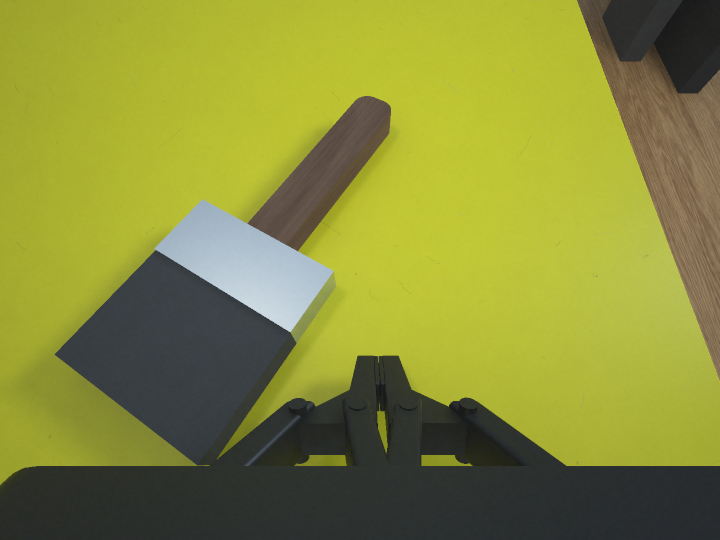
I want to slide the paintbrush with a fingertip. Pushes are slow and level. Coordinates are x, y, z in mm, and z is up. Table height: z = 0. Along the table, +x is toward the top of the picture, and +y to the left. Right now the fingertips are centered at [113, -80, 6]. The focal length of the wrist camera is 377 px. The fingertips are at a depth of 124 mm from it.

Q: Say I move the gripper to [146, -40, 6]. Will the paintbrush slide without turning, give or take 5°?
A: Yes.
